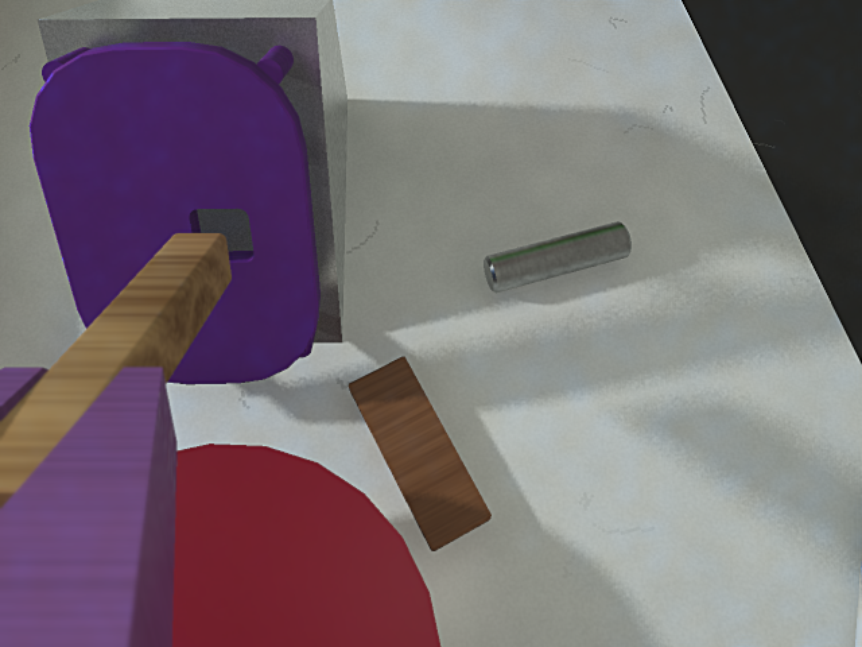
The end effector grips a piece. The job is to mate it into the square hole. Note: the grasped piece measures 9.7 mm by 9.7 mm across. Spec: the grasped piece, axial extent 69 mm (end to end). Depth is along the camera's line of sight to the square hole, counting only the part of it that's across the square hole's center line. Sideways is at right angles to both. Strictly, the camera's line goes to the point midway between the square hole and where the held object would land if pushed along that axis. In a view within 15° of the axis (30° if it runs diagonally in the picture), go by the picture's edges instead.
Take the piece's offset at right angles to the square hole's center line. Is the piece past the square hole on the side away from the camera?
Yes
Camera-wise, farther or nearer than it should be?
Farther
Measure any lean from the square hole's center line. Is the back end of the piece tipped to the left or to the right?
left
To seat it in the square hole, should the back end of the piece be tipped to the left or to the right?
right
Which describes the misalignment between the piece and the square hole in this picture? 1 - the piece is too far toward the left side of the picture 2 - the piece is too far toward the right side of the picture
1
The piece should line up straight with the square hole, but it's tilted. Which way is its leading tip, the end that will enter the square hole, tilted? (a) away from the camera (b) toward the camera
a
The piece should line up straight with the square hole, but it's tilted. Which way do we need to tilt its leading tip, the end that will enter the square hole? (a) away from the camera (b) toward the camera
b
